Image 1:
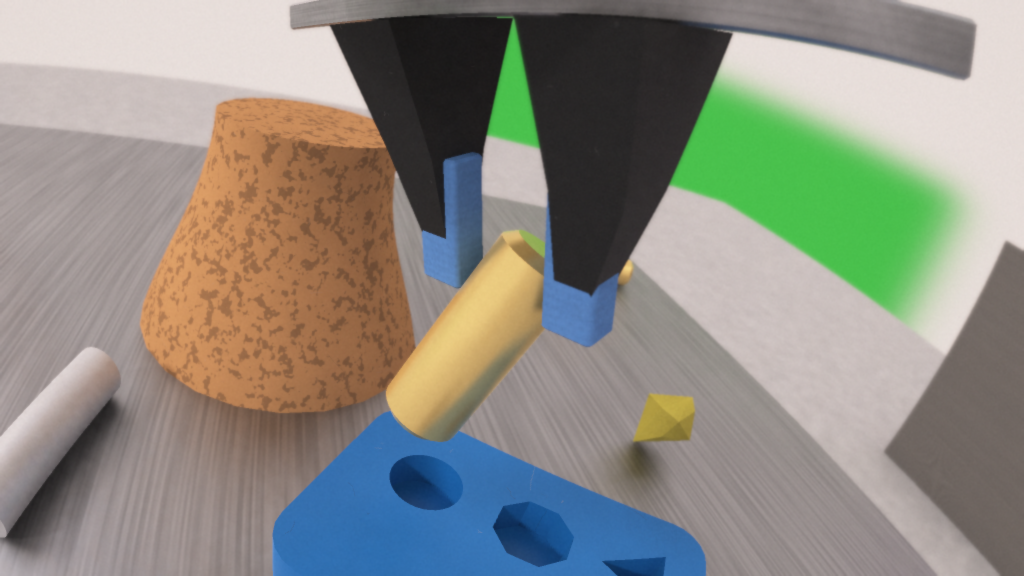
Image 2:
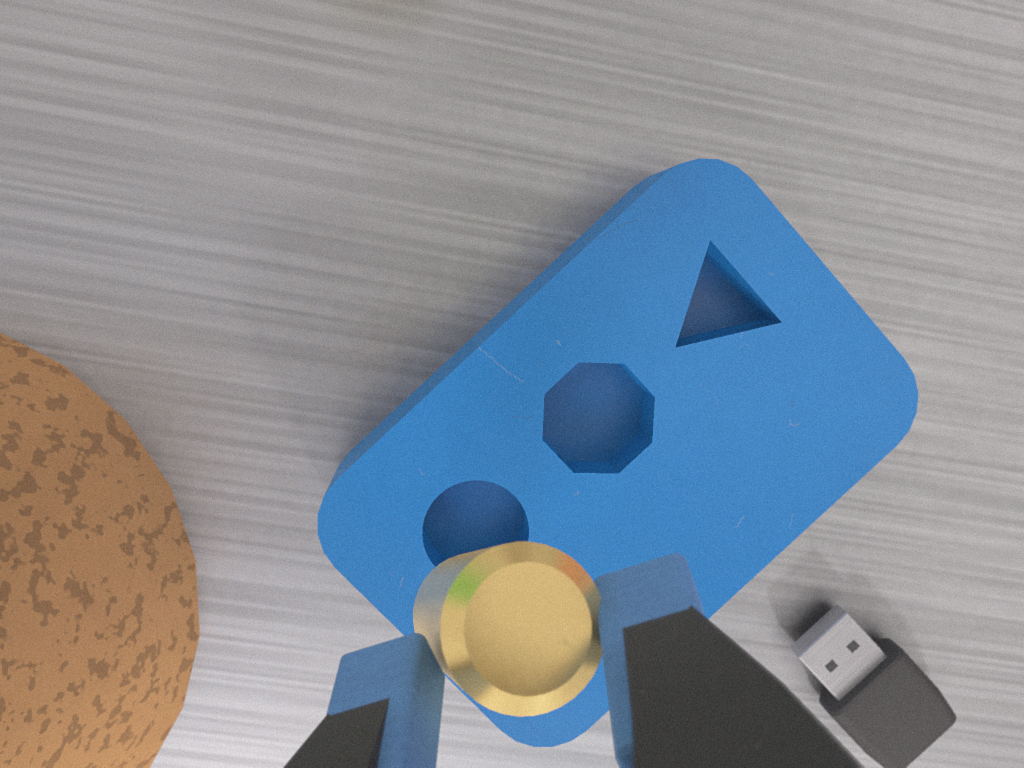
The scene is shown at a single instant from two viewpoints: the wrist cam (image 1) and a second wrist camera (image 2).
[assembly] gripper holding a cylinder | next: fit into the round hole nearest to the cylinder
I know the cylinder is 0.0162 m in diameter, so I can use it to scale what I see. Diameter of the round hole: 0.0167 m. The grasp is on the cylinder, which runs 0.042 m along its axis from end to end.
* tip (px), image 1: (416, 416)
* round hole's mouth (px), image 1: (426, 481)
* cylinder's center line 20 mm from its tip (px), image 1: (474, 344)
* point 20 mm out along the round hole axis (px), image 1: (447, 414)
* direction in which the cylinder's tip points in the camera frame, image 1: [-0.60, 0.76, 0.27]
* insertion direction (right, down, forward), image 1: [-0.30, 0.87, 0.40]
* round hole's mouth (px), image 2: (475, 532)
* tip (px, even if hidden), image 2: (471, 613)
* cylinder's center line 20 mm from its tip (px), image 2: (493, 619)
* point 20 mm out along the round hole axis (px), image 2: (482, 574)
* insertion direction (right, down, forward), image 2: [-0.09, -0.12, 0.99]
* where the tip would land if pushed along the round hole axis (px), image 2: (466, 569)
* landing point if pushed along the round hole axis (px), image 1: (399, 479)

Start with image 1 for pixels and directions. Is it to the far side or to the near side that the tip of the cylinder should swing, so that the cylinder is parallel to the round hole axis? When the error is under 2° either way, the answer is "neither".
far side

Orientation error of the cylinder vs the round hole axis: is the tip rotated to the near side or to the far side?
near side

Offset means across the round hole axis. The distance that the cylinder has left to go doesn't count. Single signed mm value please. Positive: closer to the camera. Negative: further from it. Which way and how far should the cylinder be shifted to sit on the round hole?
-1.9

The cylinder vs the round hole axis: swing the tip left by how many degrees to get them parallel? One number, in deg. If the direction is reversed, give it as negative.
-19

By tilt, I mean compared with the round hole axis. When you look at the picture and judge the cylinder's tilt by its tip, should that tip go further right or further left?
The tip should go further right.

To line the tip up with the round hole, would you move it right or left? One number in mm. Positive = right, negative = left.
5.7

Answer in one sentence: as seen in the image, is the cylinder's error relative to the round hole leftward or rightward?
Its error is leftward.

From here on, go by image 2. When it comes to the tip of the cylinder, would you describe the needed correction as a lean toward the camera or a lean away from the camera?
Toward

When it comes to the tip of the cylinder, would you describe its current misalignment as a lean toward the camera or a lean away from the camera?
Away
